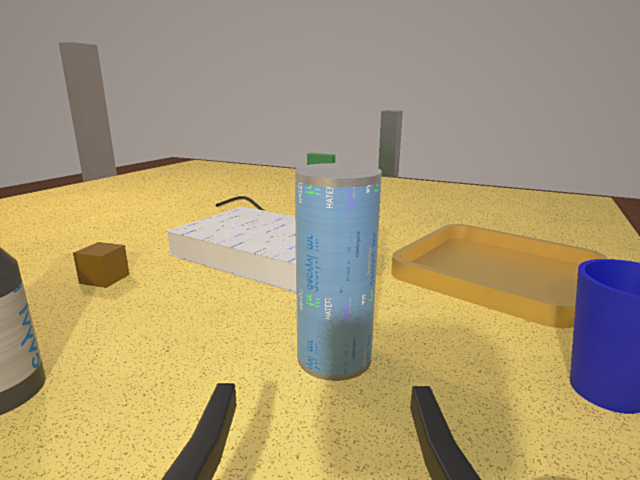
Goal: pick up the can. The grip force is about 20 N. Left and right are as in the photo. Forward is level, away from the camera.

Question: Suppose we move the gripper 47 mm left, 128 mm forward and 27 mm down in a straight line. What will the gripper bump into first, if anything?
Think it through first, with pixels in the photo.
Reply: Path of the gripper's tip: (323, 396) to (253, 304)
Height above the table: 66 mm to 38 mm
After 105 mm, a finger hits the can at (331, 326).
Answer: The can
